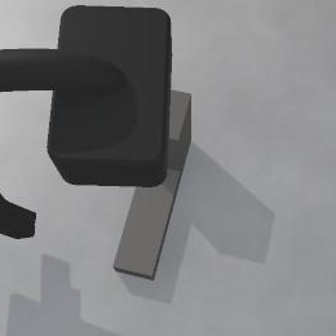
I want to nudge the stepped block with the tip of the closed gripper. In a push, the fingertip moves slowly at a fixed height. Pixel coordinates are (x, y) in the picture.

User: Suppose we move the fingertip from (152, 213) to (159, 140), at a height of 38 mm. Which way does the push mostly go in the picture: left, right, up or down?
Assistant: up

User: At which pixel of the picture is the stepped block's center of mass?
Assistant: (159, 168)

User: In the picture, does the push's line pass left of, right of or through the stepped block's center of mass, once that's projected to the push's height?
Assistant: Through it

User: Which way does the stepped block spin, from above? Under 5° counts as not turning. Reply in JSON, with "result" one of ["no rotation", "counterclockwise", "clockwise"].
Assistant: {"result": "no rotation"}
